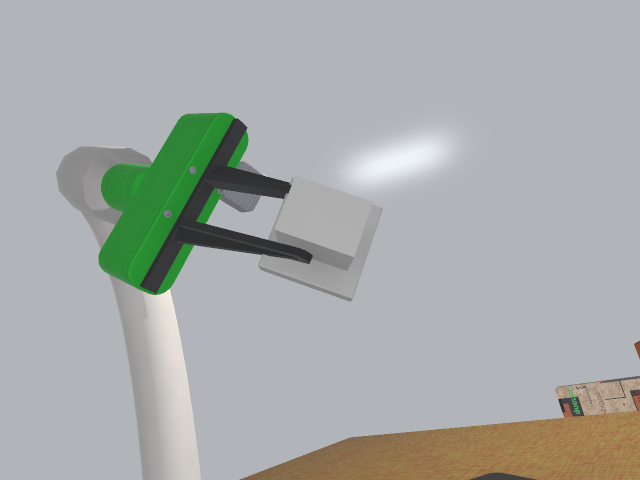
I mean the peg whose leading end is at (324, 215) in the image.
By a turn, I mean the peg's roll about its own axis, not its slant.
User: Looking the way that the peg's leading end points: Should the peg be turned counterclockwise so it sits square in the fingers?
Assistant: yes
